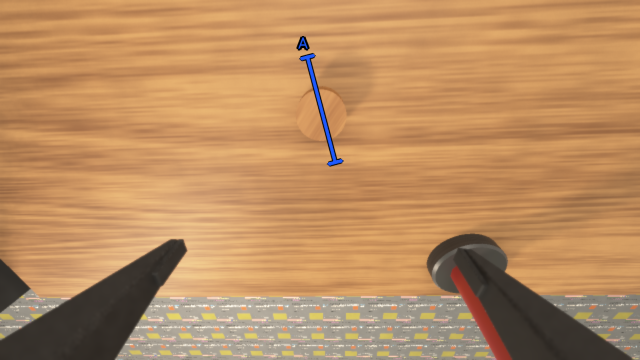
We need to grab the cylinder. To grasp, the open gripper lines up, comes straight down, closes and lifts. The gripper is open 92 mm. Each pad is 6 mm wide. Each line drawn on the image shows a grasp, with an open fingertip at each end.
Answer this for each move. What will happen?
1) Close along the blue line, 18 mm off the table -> It's held firmly, and lifts cleanly.
